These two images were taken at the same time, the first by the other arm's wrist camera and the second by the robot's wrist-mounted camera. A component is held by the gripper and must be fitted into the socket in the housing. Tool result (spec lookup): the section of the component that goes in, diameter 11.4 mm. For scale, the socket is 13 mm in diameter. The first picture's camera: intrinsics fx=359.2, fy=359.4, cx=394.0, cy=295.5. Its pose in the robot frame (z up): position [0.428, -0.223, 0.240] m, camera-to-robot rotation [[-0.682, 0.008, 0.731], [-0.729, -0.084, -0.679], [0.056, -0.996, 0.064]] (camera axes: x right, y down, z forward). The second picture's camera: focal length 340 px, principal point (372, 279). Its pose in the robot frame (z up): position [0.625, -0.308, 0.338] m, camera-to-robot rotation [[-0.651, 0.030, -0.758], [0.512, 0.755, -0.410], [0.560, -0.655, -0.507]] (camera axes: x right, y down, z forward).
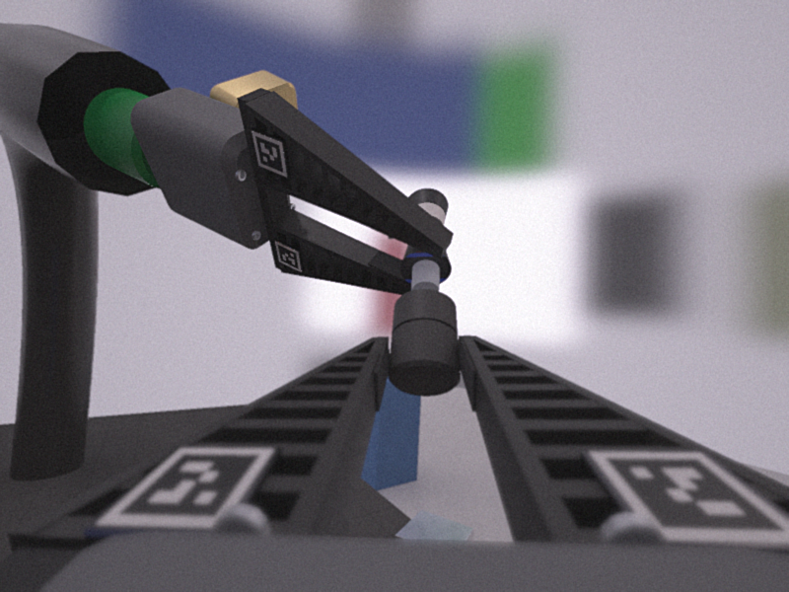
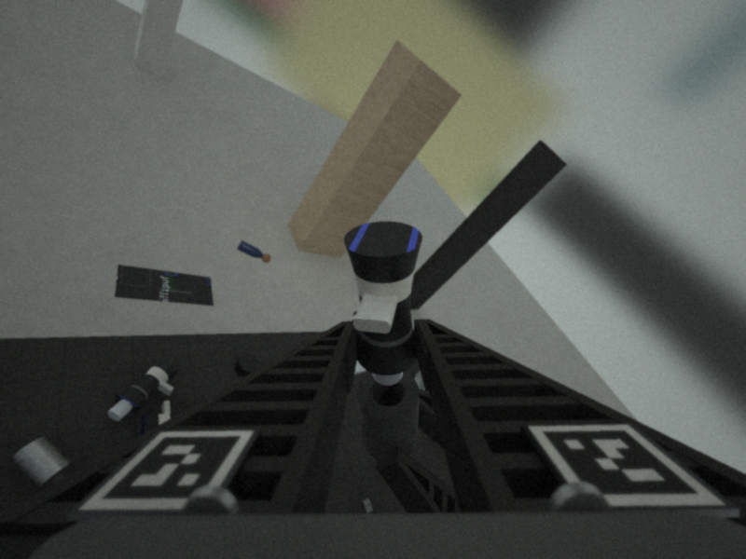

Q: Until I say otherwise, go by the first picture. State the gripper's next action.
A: It's lined up and straight, so slide it straight in.
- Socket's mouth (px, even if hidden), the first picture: (425, 309)
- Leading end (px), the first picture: (425, 290)
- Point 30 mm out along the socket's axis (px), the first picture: (426, 256)
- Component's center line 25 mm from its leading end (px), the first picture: (426, 249)
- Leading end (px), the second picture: (387, 373)
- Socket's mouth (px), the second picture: (388, 391)
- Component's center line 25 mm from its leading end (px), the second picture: (385, 323)
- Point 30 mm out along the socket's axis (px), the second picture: (386, 334)
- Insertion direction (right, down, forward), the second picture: [0.05, 0.83, 0.55]
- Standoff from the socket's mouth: 10 mm
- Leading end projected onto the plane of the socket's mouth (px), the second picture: (388, 391)
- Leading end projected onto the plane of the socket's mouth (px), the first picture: (425, 309)
